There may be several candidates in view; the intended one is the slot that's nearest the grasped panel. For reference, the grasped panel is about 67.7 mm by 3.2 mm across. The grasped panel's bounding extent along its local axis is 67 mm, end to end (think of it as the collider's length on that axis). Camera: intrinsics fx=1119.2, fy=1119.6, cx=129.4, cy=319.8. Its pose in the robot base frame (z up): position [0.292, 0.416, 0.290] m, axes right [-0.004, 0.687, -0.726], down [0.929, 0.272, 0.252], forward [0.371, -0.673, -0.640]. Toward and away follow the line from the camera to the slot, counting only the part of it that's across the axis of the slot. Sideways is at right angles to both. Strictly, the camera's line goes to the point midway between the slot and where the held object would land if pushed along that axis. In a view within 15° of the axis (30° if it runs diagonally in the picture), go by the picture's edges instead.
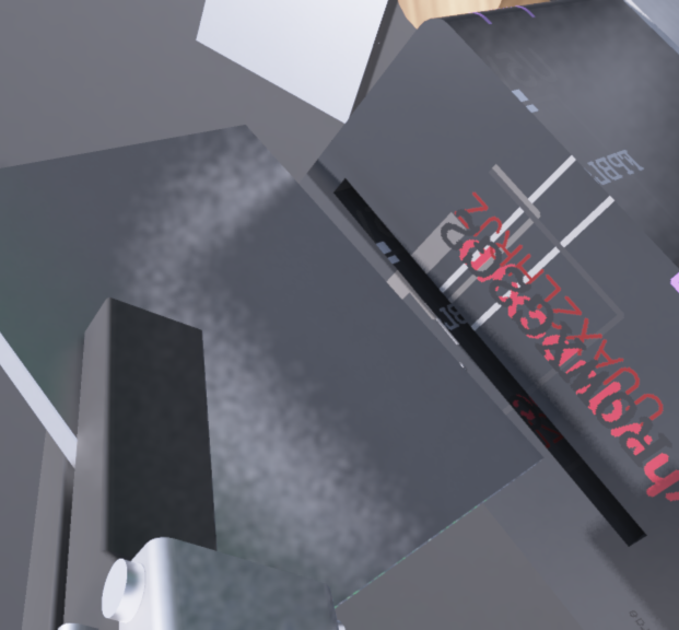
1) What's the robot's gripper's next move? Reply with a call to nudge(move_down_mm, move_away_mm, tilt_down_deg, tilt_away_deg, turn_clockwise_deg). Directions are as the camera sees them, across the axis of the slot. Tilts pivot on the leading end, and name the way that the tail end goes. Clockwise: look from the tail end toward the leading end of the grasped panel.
nudge(15.0, -5.4, 0, 3, 2)
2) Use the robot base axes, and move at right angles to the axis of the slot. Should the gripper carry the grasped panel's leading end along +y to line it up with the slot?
Yes
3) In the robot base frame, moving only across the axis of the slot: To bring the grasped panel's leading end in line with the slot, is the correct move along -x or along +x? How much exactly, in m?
+x, 0.0087 m
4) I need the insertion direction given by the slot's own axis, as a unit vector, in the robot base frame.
[0.00, 0.00, -1.00]
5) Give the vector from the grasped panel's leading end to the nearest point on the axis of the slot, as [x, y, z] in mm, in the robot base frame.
[8.7, 13.3, 0.0]
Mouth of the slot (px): [478, 351]
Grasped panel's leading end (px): [379, 286]
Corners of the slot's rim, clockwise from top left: [345, 177], [647, 535], [628, 547], [333, 192]
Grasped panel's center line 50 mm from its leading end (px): [152, 373]
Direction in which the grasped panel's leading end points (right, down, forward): [0.69, -0.23, 0.68]
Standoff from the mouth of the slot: 0.0076 m
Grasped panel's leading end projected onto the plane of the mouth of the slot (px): [408, 274]
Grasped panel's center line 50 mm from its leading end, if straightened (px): [139, 381]
